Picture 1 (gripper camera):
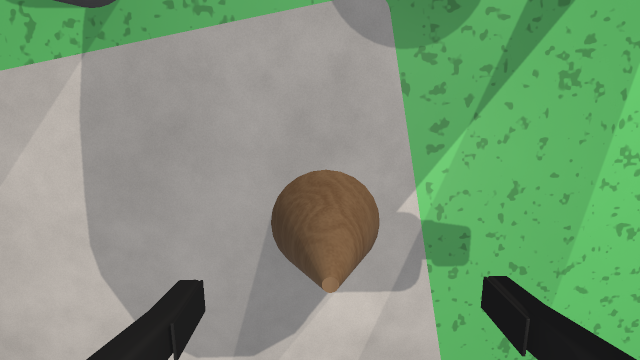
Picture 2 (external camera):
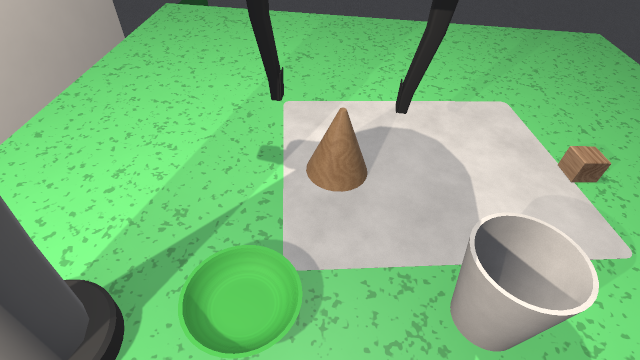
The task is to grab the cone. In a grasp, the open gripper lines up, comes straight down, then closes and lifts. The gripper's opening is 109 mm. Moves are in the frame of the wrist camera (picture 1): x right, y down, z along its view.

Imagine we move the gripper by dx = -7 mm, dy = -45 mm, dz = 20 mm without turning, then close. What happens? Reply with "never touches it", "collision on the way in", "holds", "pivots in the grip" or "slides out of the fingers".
never touches it
